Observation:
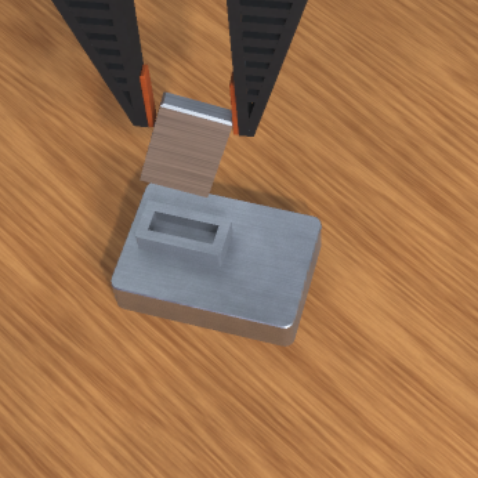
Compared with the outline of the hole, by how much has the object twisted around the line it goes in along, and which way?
Anticlockwise, 8°.

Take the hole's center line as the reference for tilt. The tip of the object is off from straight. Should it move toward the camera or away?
away

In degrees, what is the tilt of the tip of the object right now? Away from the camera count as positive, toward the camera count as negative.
-7°

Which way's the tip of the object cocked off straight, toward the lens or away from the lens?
Toward

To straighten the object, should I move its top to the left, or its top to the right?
Top to the left

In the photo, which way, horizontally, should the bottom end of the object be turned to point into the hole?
Right

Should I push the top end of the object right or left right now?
Left
